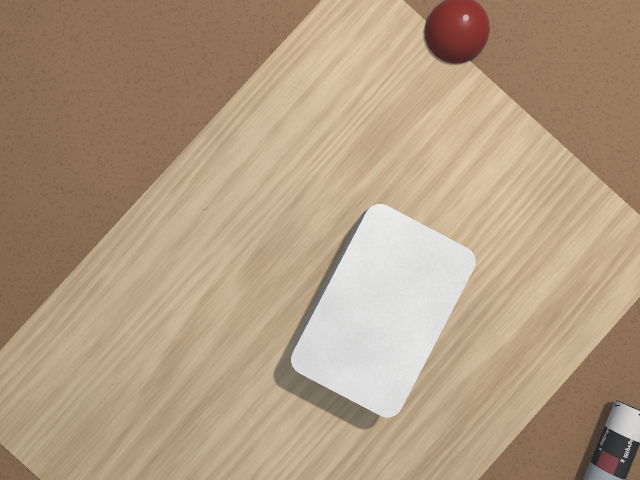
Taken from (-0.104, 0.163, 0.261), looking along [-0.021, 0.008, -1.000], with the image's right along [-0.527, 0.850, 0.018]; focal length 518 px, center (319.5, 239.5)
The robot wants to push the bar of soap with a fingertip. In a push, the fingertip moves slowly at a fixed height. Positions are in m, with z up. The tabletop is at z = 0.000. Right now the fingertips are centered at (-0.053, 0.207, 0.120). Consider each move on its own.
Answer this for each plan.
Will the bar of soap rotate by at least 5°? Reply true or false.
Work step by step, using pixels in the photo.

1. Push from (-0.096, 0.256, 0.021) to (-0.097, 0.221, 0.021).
Center of mass: (380, 307)
Path: (473, 367) to (409, 326)
The line of the push goes through the center of mass.
That leaves almost no lever to turn it.
Answer: false

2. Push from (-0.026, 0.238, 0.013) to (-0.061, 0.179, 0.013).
Center of mass: (380, 307)
Path: (359, 469) to (291, 340)
Looking along the push, its line passes 0.045 m left of the center of mass.
Pushing on the left turns it clockwise.
Answer: true

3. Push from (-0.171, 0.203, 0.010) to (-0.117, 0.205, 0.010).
Center of mass: (380, 307)
Path: (453, 173) to (398, 269)
Looking along the push, its line passes 0.001 m right of the center of mass.
That leaves almost no lever to turn it.
Answer: false

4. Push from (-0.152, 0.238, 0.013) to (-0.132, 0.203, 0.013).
Center of mass: (380, 307)
Path: (496, 244) to (411, 241)
Looking along the push, its line passes 0.032 m right of the center of mass.
Pushing on the right turns it counterclockwise.
Answer: true

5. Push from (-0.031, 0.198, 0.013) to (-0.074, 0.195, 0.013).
Center of mass: (380, 307)
Path: (293, 417) to (335, 336)
Looking along the push, its line passes 0.013 m left of the center of mass.
Pushing on the left turns it clockwise.
Answer: true

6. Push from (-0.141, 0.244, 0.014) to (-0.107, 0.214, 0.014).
Center of mass: (380, 307)
Path: (496, 270) to (406, 298)
Looking along the push, its line passes 0.001 m right of the center of mass.
The fingertip meets that side 45° from head-on, so it slides along it, and the force ends up right of the center of mass.
That turns it counterclockwise.
Answer: true

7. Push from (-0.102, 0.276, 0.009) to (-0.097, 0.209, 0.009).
Center of mass: (380, 307)
Path: (505, 372) to (383, 308)
The line of the push goes through the center of mass.
That leaves almost no lever to turn it.
Answer: false

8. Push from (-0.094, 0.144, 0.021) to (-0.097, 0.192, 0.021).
Center of mass: (380, 307)
Path: (264, 244) to (356, 292)
Looking along the push, its line passes 0.001 m left of the center of mass.
That leaves almost no lever to turn it.
Answer: false
